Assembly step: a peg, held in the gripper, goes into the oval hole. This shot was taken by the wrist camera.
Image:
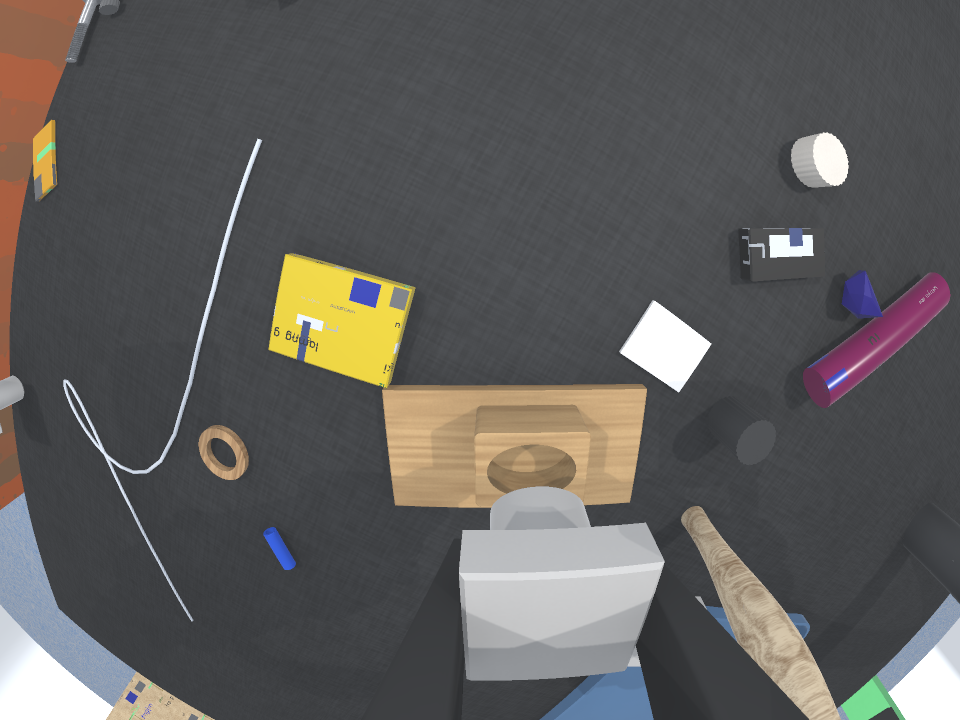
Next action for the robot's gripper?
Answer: It's lined up and straight, so slide it straight in.

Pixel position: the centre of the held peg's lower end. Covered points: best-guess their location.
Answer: [537, 509]

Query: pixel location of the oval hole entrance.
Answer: [531, 472]

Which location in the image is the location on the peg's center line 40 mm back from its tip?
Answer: [553, 615]

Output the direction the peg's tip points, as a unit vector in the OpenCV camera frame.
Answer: [0.01, -0.29, 0.96]

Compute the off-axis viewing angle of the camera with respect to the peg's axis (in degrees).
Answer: 37°

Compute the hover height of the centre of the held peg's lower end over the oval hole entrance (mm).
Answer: 21.9 mm

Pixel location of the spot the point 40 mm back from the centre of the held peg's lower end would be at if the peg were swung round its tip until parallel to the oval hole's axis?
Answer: [553, 614]

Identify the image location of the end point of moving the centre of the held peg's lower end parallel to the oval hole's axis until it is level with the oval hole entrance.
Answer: [531, 471]

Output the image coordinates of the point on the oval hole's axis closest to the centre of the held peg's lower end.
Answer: [538, 510]
